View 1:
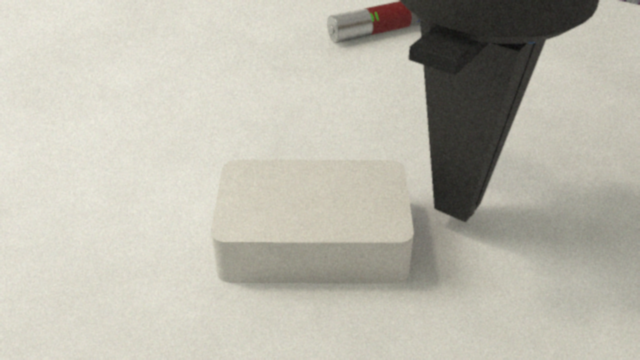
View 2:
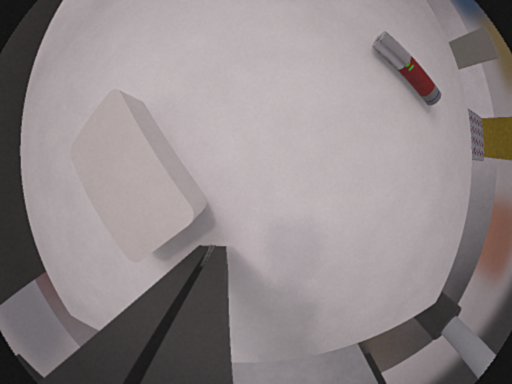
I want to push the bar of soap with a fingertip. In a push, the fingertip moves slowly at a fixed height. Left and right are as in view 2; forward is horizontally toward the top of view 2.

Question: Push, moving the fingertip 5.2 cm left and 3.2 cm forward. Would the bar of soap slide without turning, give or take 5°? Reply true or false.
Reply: false

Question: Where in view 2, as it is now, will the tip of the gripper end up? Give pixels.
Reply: [130, 202]

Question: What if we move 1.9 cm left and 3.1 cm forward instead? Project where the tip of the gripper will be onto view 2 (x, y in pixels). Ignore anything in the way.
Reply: [176, 203]
